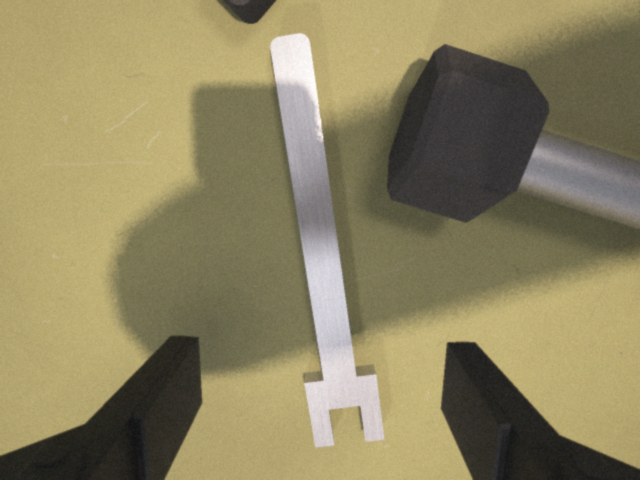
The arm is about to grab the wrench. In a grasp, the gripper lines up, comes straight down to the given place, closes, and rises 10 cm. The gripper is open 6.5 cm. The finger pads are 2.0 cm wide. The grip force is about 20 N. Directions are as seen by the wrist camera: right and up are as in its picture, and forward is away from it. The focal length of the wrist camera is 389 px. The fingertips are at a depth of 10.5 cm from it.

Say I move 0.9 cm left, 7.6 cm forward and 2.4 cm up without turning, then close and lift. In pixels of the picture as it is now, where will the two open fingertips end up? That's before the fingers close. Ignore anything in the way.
(232, 264) and (372, 266)

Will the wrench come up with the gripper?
Yes.
